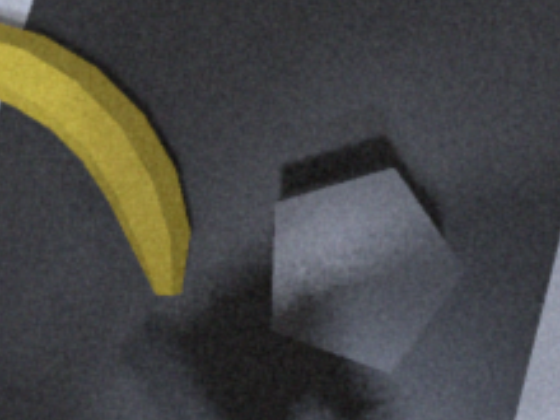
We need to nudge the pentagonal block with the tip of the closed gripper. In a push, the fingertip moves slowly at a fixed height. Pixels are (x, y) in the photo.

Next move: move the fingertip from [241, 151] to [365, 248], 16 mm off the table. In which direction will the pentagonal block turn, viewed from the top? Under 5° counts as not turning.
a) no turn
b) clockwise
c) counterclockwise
a
